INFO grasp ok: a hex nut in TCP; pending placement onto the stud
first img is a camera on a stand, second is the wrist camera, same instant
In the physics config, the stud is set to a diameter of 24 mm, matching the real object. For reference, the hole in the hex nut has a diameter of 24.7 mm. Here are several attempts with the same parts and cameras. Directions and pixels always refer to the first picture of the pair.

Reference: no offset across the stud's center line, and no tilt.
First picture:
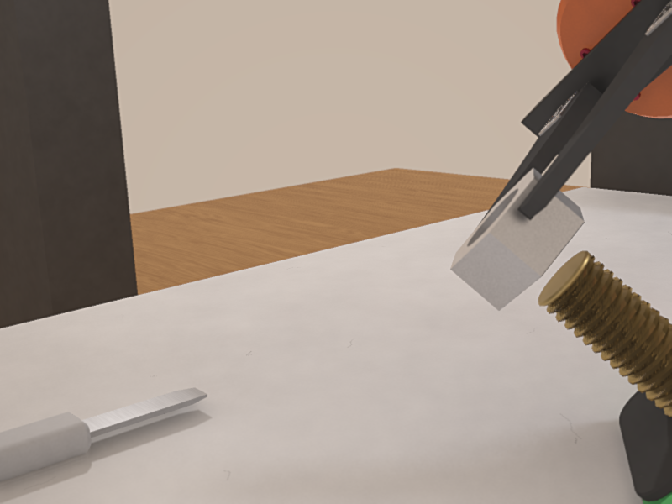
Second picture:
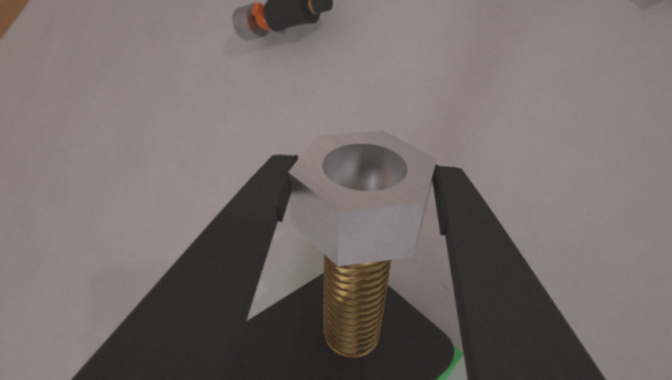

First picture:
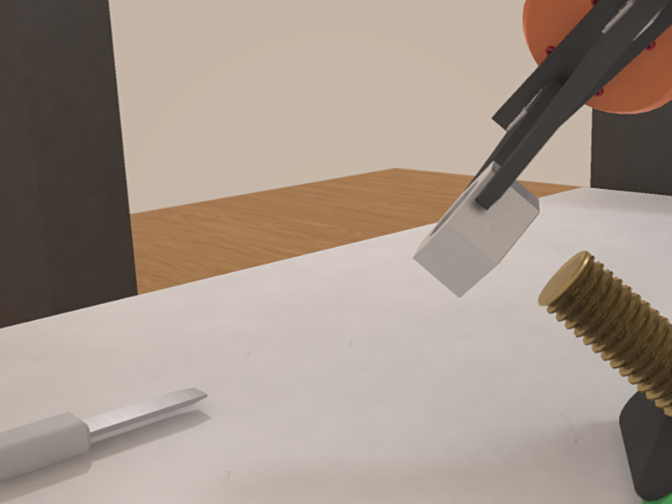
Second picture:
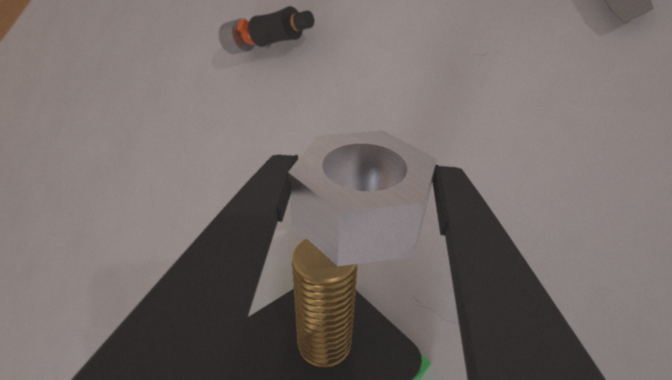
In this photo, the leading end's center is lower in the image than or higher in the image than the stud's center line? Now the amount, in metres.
lower, 0.0059 m

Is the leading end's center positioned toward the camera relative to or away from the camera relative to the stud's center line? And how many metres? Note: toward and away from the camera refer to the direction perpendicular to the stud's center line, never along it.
away, 0.0099 m
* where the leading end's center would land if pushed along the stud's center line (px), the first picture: x=544, y=286

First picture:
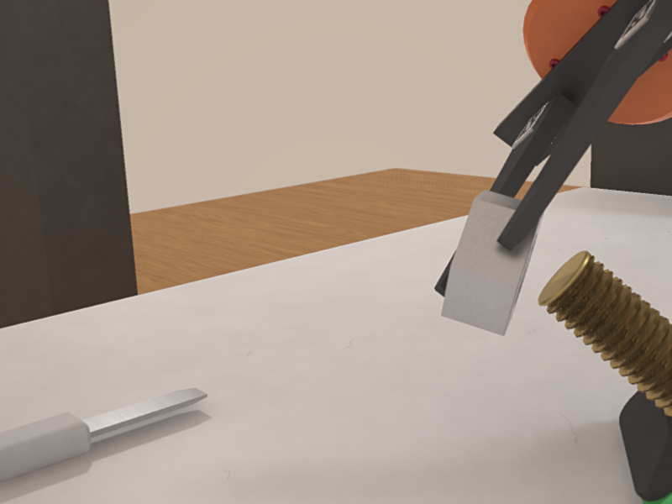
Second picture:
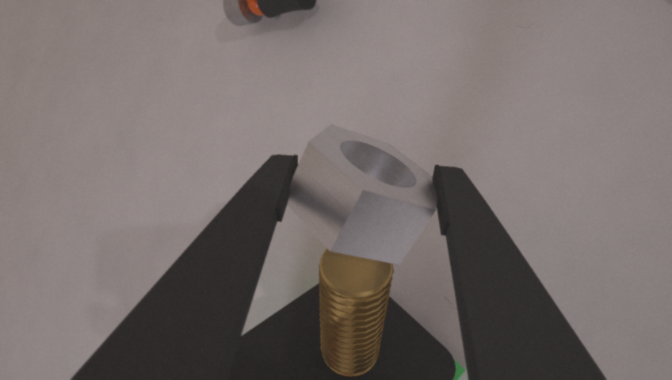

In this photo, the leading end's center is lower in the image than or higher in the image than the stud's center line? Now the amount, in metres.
lower, 0.0059 m

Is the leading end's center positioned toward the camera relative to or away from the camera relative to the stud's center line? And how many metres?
toward, 0.0078 m
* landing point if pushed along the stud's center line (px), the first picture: x=552, y=293

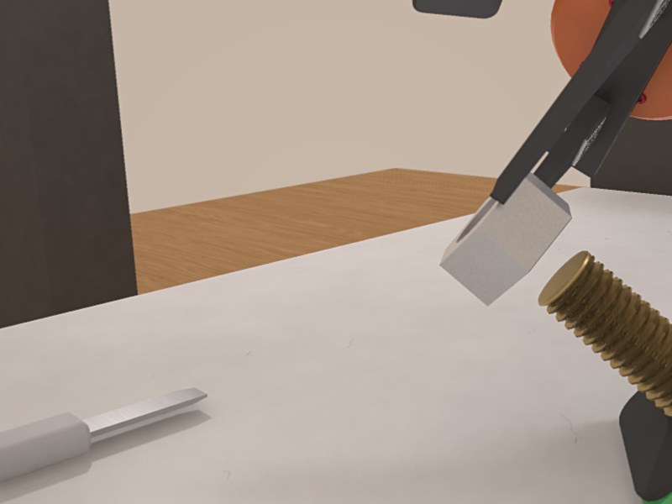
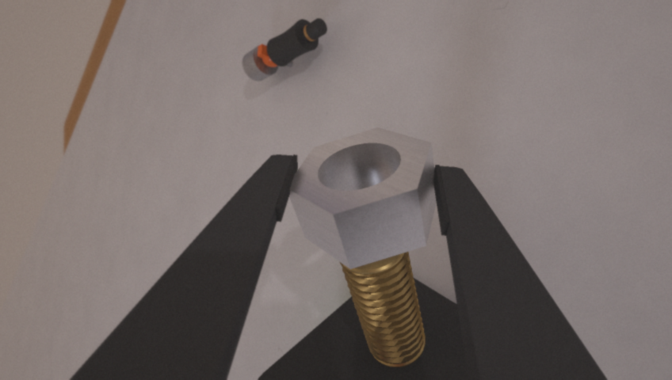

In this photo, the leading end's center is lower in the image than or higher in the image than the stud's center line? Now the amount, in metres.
lower, 0.0014 m

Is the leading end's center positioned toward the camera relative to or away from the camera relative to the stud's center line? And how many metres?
away, 0.0020 m
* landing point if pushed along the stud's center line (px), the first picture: x=557, y=278
